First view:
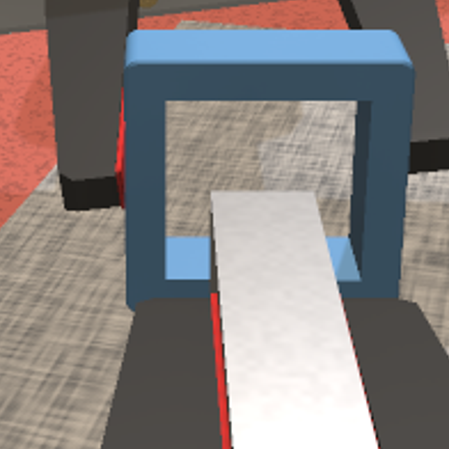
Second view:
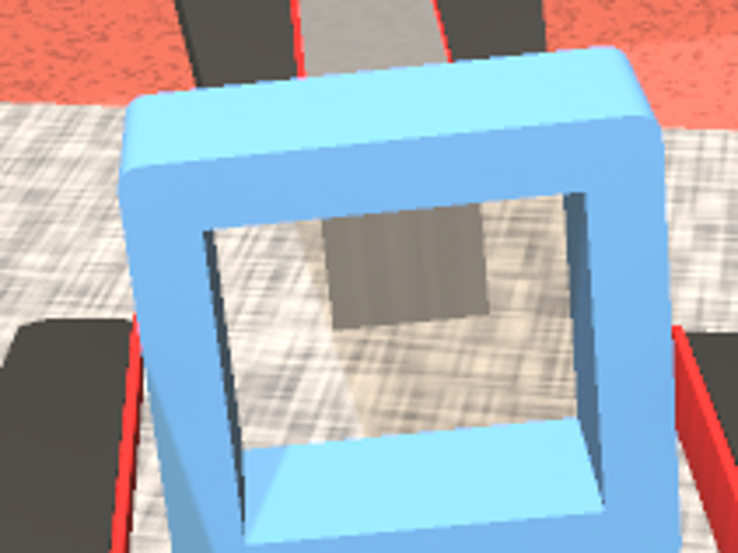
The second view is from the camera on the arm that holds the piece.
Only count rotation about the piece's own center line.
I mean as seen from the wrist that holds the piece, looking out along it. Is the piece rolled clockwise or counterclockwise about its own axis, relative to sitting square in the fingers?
Counterclockwise
